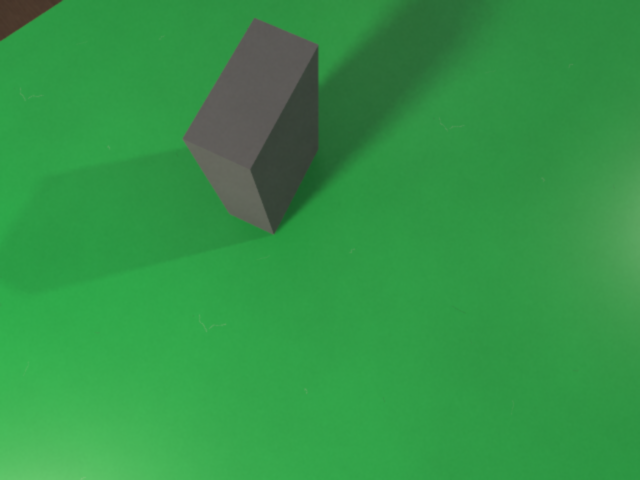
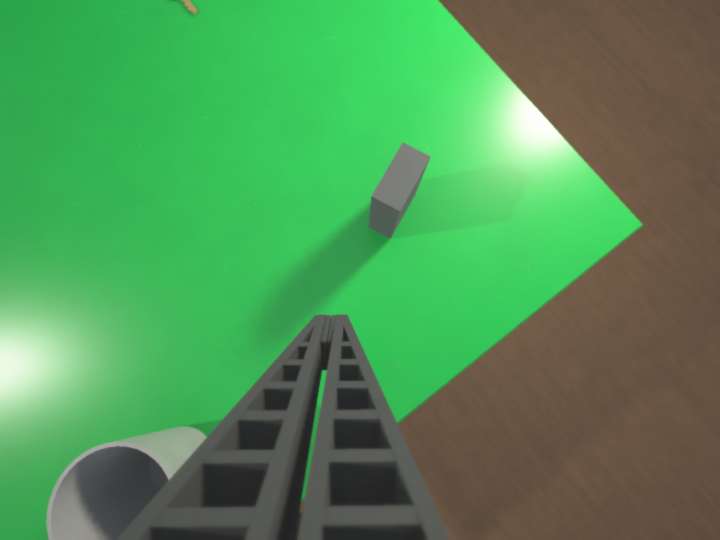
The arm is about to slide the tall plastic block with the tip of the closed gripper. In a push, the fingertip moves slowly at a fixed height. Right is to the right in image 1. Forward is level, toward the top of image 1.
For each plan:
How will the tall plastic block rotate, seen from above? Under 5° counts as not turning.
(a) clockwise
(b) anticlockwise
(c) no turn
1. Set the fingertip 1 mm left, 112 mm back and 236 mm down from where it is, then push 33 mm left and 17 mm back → b
